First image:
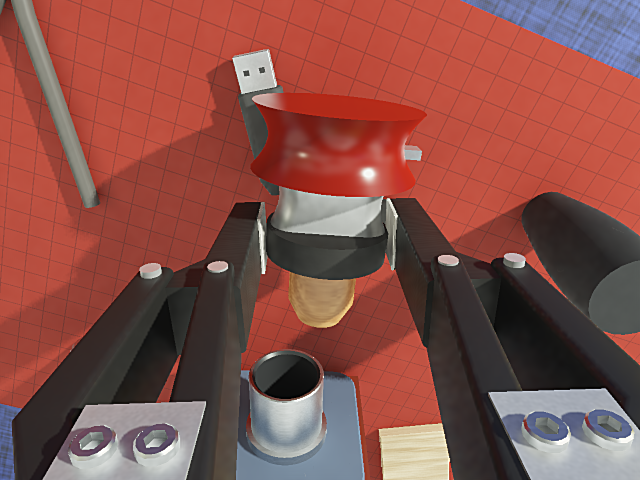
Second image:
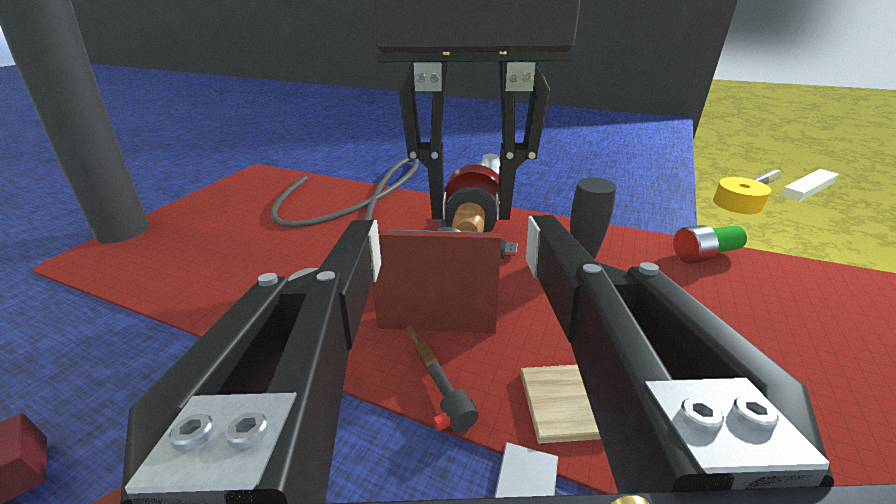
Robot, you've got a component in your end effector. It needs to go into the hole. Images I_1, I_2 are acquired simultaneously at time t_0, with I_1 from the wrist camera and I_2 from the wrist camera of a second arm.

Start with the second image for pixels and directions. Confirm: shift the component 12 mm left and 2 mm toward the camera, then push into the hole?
No. Tilt the component's rear end 4° left and 4° toward the camera, pivoting on its tip. Then make that move, and slide it straight in.
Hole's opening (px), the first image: (286, 373)
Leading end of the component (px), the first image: (319, 315)
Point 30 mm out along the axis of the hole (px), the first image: (286, 307)
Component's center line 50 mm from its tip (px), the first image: (332, 179)
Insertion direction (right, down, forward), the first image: [-0.03, 0.89, 0.46]
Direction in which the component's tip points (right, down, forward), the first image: [-0.08, 0.92, 0.39]
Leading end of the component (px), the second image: (466, 231)
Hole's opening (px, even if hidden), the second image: (447, 245)
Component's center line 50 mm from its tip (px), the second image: (472, 203)
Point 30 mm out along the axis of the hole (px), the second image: (451, 222)
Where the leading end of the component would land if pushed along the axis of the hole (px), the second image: (465, 250)
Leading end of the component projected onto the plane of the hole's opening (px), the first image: (317, 367)
